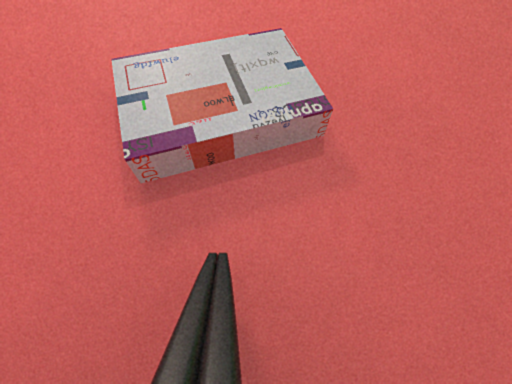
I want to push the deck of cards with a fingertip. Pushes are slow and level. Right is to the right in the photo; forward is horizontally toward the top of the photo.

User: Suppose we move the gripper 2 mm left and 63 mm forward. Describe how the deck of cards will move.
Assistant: It slides along with almost no turn.

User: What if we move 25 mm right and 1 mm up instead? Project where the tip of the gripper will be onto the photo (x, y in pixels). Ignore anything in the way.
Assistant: (296, 264)
